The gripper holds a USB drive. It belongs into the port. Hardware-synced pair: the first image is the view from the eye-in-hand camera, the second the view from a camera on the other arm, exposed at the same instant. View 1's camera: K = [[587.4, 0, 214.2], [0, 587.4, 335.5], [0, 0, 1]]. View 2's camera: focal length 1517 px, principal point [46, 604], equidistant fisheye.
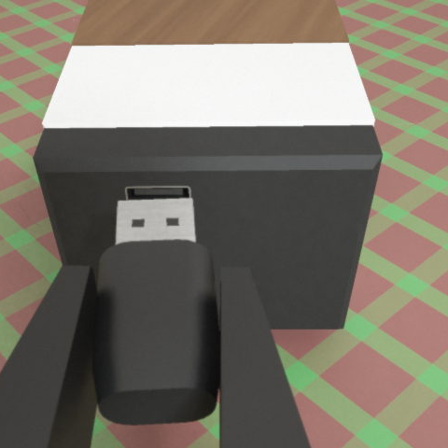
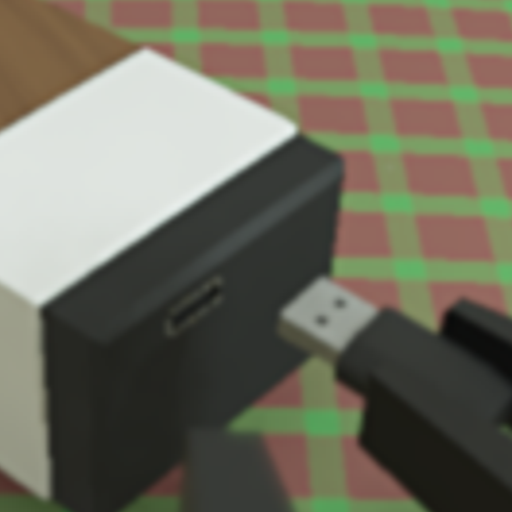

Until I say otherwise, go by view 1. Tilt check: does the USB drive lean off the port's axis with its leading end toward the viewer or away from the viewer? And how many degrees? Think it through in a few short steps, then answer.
If it were straight, the USB drive would be seen about 37° from end-on
It's seen about 40° from end-on
Its tail end leans 40 - 37 = 3° away from the viewer, so its leading end points toward the viewer
=> Toward, 3°
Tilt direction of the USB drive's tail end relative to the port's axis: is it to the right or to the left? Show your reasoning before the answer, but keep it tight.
Leading end at [156, 209]
30 mm back along its center line: [157, 360]
If it were straight, that would be at [139, 351]
The difference has a component of 19.0 px to the right
At about 7.73 px/mm, that's 19.0 / 7.73 = 2.5 mm
Its tail end leans asin(2.5 / 30) = 5° that way, so its leading end points to the left
=> Right
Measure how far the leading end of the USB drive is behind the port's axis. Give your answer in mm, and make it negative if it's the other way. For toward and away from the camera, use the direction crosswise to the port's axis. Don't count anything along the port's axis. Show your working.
View 1: leading end at [156, 209], port at [158, 197]
View 2: leading end at [299, 304], port at [194, 306]
Let g be the gap along the axis, d the offset away from view 1's camera, and s the offset to the right in view 1
s ≈ -0.2 mm
In view 1 it looks 1.9 mm out along the axis: 0.58 g + 0.81 d = 1.9
In view 2 it looks 13.9 mm out along the axis: 0.88 g + 0.3 d + 0.36 s = 13.9
Solving: g = 19.9 mm, d = -11.9 mm
=> -11.9
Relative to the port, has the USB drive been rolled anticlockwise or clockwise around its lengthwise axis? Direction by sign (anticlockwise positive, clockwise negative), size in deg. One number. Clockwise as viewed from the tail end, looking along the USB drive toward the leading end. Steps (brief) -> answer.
Across its leading end, its midline runs from [119, 210] to [193, 208]
Matched to the port, that would run from [119, 211] to [193, 207]
So it's rolled about 1° clockwise
=> -1
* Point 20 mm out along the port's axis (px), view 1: [151, 264]
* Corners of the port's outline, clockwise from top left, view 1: [126, 187], [188, 187], [190, 207], [129, 208]
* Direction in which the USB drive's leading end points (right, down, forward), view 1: [-0.07, -0.79, 0.61]
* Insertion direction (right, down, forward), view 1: [0.00, -0.75, 0.66]
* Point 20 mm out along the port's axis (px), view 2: [286, 363]
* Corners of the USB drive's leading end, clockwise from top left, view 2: [279, 313], [322, 276], [317, 295], [275, 333]
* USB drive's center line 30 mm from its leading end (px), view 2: [457, 400]
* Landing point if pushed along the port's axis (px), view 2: [204, 248]
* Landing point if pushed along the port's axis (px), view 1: [163, 144]
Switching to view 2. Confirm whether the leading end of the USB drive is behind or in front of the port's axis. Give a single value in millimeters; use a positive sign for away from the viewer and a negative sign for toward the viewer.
-7.6
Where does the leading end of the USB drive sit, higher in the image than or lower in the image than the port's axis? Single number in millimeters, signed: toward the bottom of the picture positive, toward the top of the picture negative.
-9.3
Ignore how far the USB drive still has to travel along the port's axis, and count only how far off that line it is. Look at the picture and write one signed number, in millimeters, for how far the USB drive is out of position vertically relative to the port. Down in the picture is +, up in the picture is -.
-9.3 mm
